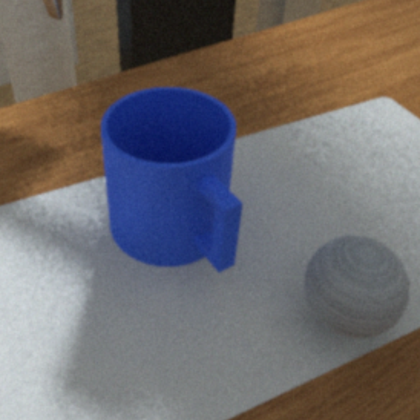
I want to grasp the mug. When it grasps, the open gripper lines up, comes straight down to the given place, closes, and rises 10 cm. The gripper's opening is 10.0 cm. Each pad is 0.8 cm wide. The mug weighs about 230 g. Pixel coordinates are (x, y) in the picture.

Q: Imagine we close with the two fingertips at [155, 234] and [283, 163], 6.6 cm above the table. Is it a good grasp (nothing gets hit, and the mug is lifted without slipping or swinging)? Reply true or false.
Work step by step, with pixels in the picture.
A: Way in: clear.
The fingers overlap it by 1.0 cm from their tips.
Width at the pads: 1.1 cm
Once gripped, the pads press on it head-on.
Weight: about 230 g
Center of mass: [172, 188], 4.8 cm horizontally from the middle of where it's gripped
The pads can hold that.
Answer: true
